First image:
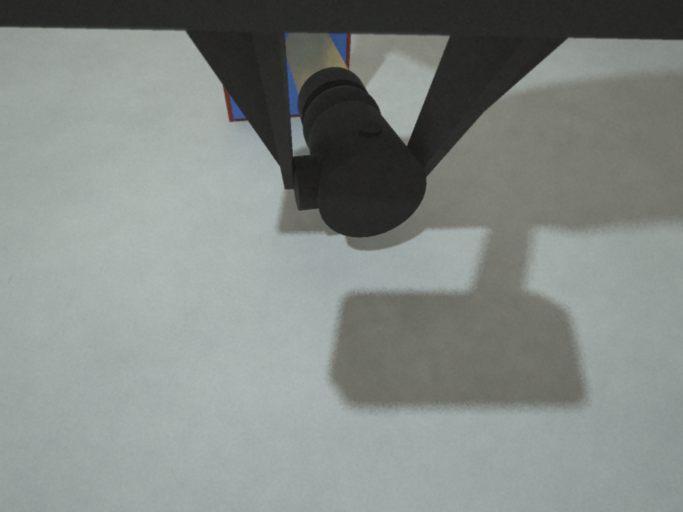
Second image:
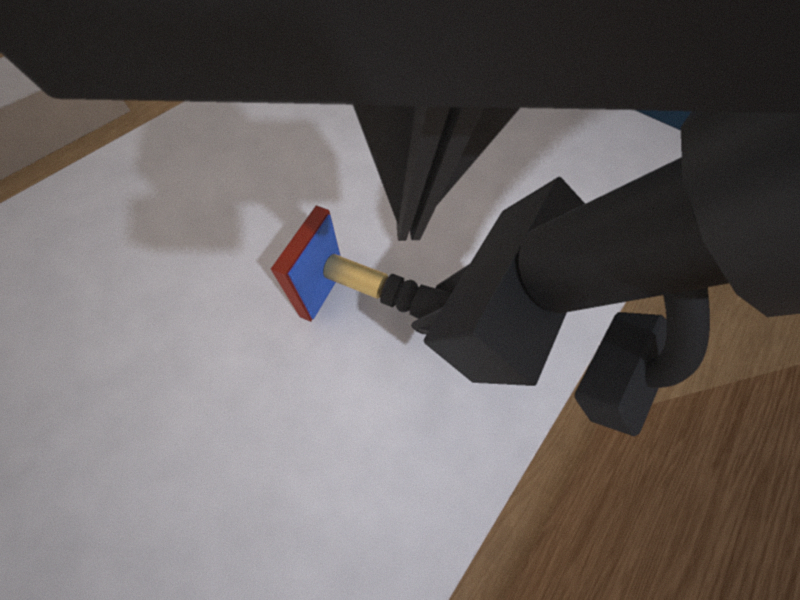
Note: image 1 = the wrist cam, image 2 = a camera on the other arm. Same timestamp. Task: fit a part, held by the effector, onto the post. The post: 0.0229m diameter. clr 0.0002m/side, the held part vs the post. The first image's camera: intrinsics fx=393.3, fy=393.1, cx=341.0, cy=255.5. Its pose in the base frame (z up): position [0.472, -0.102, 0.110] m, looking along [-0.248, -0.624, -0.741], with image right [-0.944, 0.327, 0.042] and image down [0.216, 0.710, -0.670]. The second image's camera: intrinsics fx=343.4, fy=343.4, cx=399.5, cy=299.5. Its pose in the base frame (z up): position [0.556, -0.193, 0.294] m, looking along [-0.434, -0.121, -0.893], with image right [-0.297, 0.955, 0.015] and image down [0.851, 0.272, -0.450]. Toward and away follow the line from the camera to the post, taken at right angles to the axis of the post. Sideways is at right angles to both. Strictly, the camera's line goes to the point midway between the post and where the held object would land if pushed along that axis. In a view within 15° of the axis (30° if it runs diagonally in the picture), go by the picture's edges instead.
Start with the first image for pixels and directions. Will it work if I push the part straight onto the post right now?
Yes. It's lined up and straight, so guide it straight on.
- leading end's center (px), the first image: [331, 102]
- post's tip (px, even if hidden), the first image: [330, 99]
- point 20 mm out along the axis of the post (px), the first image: [341, 125]
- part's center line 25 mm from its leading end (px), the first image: [346, 136]
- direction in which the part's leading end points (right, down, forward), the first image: [-0.22, -0.73, 0.65]
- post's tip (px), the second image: [383, 287]
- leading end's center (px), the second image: [386, 288]
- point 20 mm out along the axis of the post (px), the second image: [405, 295]
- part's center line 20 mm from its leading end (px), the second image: [408, 296]
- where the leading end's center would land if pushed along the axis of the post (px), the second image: [383, 287]
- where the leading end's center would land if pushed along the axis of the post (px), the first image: [330, 99]
